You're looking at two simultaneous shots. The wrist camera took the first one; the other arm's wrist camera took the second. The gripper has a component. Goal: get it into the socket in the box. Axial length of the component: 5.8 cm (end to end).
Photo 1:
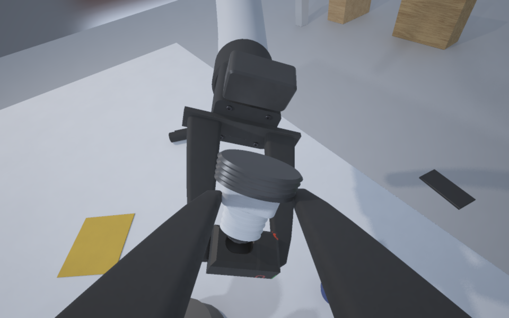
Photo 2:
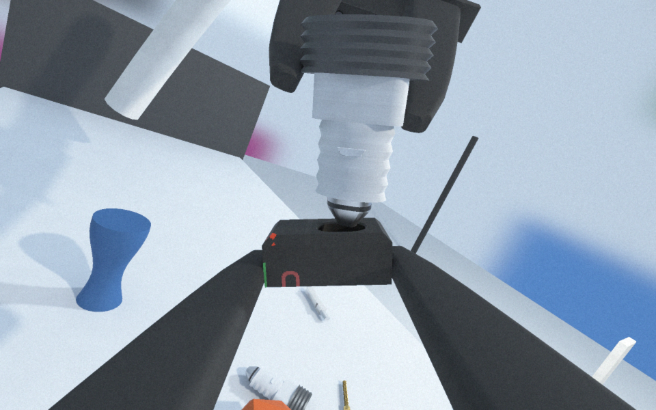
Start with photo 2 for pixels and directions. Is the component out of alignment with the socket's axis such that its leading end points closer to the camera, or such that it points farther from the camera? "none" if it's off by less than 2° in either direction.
farther
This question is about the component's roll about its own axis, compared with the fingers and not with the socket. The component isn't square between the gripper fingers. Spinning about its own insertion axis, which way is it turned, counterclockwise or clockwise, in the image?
clockwise
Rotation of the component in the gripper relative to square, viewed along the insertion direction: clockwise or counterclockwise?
Clockwise
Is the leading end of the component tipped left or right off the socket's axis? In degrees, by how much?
left, 6°
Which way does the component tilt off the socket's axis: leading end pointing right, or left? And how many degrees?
left, 6°
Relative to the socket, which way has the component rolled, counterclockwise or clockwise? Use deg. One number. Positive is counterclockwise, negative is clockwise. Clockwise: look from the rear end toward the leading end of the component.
-14
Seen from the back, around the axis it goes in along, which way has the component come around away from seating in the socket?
Clockwise
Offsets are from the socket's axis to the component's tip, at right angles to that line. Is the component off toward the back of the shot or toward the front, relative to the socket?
Toward the front
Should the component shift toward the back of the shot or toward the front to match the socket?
Toward the back
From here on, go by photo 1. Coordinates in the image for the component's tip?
(237, 239)
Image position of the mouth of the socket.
(240, 242)
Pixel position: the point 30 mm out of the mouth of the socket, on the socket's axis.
(256, 218)
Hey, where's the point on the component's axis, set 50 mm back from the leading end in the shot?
(256, 177)
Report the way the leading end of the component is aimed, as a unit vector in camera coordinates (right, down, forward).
[-0.21, 0.74, 0.64]
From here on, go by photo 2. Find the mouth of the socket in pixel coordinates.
(341, 226)
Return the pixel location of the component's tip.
(347, 224)
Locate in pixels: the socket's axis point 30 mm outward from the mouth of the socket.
(339, 132)
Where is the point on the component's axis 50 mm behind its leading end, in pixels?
(363, 53)
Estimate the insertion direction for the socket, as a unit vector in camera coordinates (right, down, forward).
[0.03, 0.98, 0.21]
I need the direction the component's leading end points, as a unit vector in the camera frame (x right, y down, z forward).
[-0.07, 0.94, 0.34]
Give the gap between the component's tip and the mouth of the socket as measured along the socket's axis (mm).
1.0 mm
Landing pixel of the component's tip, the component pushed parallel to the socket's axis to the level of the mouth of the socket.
(347, 227)
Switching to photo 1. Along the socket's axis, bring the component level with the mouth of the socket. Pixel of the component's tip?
(236, 240)
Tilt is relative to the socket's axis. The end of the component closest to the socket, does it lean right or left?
It leans right.
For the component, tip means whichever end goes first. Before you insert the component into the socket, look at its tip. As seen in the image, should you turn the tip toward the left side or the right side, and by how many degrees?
The left side, 6 degrees
